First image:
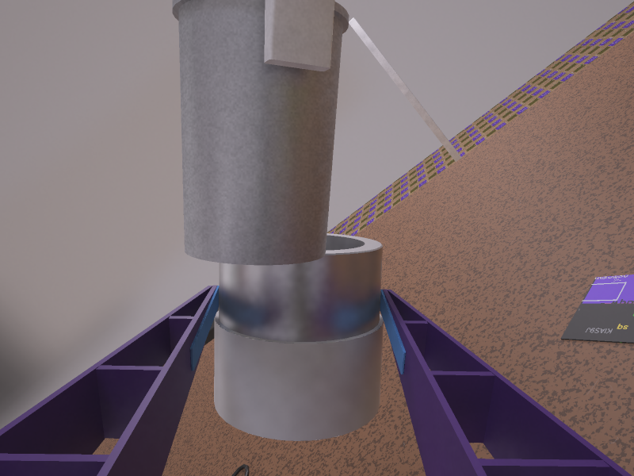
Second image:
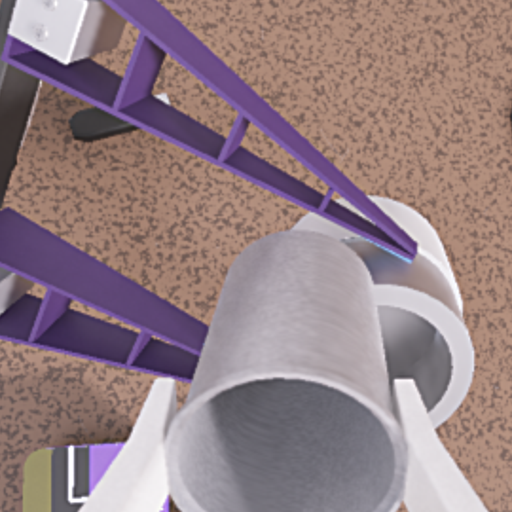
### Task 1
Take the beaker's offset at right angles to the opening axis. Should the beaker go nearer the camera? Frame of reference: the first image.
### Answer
No
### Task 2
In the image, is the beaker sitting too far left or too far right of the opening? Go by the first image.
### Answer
Left
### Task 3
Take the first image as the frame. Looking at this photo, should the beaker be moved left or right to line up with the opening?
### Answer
It should be moved right.
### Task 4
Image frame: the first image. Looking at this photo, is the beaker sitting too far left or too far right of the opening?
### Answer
It's sitting too far left.
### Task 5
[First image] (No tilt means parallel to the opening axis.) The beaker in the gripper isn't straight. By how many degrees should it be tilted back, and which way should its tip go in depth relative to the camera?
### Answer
1.6°, tip toward the camera
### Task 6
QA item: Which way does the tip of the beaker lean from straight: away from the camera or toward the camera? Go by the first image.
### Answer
The tip leans 1.6° away from the camera.
